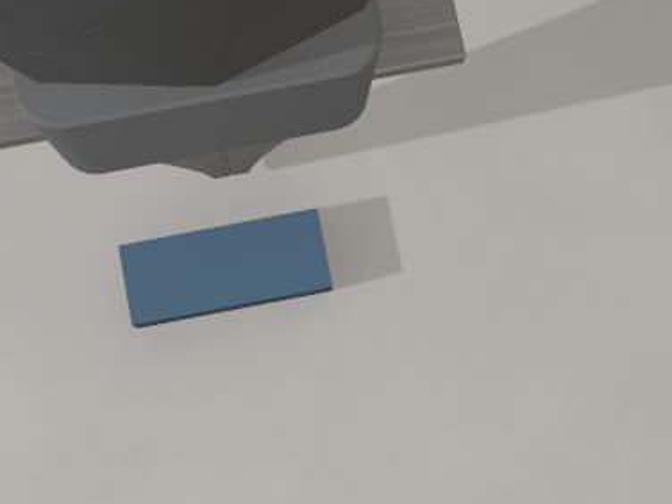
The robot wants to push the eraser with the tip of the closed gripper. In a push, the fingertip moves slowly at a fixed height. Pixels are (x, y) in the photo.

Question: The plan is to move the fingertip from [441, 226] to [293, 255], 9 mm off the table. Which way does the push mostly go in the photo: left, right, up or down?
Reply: left

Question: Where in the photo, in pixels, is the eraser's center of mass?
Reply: [226, 268]

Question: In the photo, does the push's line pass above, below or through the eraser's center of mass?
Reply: Through it

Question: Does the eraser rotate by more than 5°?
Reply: No
